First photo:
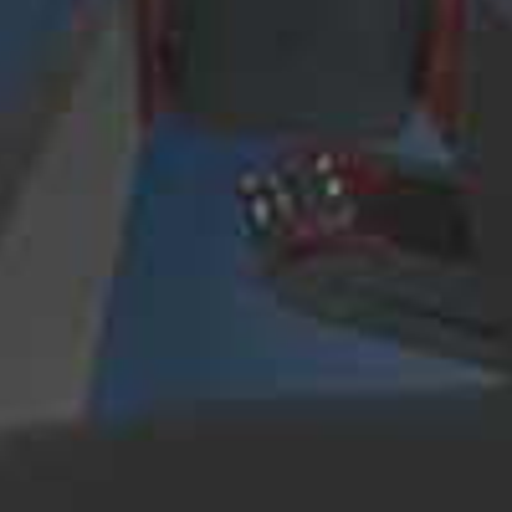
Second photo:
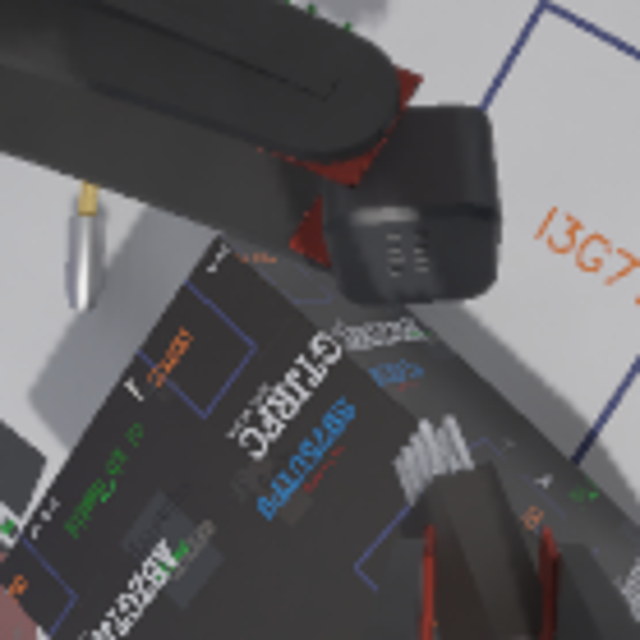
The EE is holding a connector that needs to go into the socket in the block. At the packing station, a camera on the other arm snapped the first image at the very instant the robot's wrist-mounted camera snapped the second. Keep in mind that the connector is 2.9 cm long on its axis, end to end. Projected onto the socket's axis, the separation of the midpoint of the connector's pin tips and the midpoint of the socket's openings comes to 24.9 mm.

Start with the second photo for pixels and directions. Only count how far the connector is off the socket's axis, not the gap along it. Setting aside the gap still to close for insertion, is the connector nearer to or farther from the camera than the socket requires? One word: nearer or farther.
farther

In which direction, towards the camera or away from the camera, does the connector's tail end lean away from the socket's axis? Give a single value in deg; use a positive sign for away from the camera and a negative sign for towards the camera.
-6

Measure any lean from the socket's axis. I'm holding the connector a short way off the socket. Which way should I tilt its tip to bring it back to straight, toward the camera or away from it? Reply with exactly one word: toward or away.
toward

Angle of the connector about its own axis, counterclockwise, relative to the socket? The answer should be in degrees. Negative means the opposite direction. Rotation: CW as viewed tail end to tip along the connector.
-21

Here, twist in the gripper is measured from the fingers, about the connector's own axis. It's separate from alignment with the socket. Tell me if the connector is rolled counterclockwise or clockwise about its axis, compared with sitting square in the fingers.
clockwise

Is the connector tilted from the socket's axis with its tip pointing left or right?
left

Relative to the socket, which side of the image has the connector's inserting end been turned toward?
Left

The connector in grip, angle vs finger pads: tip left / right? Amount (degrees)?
22 degrees left

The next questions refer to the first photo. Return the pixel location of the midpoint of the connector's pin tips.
[291, 182]

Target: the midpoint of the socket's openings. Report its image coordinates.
[324, 74]

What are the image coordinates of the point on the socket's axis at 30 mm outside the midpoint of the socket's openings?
[308, 203]

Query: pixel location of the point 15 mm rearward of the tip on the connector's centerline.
[295, 207]

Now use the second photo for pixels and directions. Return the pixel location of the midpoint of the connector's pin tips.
[422, 439]

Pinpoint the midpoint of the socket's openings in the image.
[408, 253]

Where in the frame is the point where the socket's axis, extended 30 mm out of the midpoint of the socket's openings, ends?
[422, 474]

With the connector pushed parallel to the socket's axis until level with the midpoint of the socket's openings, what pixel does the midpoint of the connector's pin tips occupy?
[410, 261]

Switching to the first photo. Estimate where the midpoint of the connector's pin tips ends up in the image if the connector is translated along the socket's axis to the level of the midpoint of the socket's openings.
[302, 72]
